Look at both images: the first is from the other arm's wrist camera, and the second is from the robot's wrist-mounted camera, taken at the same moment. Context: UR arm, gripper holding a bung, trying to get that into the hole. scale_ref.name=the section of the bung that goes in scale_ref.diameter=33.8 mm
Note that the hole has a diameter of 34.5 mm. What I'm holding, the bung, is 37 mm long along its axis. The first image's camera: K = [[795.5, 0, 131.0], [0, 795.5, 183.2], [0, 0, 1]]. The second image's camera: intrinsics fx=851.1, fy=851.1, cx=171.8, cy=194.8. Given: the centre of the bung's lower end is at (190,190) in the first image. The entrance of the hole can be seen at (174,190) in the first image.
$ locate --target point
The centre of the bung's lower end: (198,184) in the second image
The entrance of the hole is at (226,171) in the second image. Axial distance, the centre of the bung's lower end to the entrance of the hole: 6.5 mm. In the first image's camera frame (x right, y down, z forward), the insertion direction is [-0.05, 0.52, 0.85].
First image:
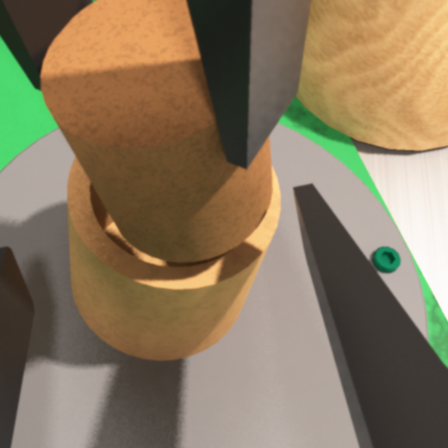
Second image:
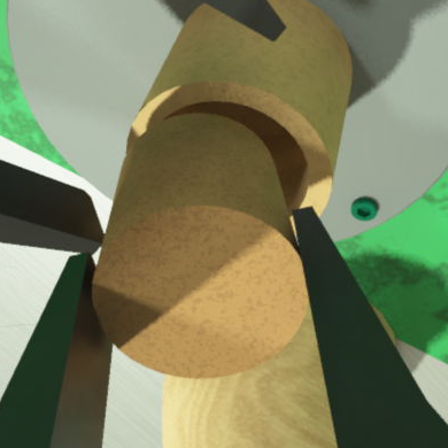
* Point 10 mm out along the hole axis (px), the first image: (178,163)
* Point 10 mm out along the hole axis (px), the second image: (215,201)
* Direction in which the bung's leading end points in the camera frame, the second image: [0.02, -0.51, 0.86]
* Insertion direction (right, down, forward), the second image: [0.26, -0.62, 0.74]
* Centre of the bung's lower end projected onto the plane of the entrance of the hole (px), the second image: (205,165)
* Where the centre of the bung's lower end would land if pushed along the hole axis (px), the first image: (186,207)
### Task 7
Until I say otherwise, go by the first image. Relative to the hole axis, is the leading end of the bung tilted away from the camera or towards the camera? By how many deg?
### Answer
Towards, 1°
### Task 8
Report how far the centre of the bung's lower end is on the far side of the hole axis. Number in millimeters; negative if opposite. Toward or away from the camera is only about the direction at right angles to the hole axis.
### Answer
-3.3
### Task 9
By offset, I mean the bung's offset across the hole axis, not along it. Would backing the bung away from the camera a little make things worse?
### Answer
No
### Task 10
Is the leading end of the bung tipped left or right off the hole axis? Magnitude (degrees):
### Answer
Right, 17°
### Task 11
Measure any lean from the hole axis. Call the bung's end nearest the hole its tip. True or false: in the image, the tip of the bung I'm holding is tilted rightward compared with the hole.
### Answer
True
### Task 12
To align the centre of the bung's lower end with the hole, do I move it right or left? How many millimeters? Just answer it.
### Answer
Left, 3.1 mm
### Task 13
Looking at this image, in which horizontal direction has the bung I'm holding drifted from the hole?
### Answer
To the right.
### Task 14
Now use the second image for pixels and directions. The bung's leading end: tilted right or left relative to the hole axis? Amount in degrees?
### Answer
Left, 11°
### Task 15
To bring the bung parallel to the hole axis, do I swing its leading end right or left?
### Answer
Right
